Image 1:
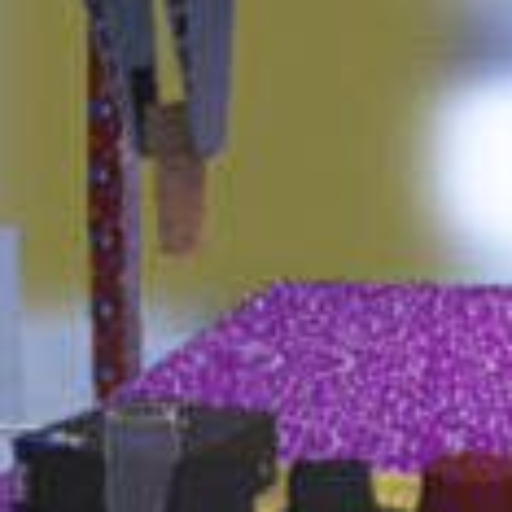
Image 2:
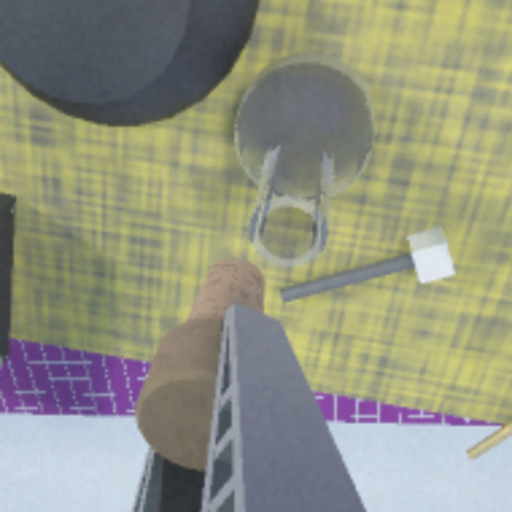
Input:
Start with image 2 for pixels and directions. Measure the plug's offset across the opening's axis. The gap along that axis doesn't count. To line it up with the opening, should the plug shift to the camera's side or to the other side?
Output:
the other side

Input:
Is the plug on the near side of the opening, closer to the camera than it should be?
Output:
Yes

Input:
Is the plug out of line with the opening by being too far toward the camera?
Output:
Yes

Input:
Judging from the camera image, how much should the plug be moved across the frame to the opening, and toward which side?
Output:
9.5 mm toward the right
